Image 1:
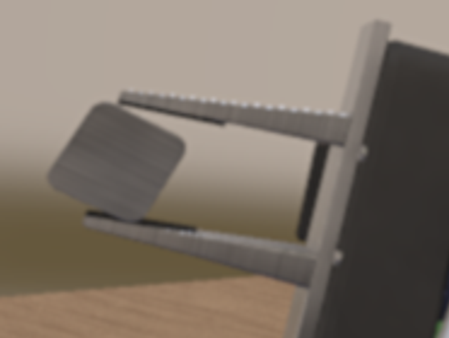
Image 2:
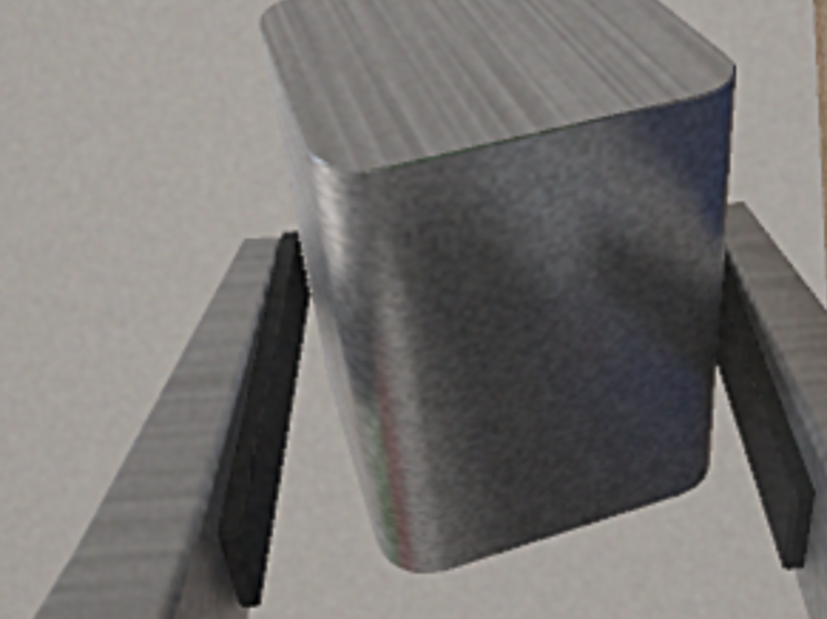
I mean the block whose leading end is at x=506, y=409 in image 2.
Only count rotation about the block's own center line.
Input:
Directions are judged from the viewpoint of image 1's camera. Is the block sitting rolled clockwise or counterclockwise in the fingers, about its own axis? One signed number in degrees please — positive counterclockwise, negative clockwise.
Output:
-16

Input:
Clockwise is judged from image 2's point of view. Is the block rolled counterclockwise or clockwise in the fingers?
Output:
Counterclockwise

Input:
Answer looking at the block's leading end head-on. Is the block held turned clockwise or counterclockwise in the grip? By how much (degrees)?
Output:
16° clockwise

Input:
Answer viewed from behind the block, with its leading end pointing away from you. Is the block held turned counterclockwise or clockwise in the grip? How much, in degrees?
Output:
16° counterclockwise
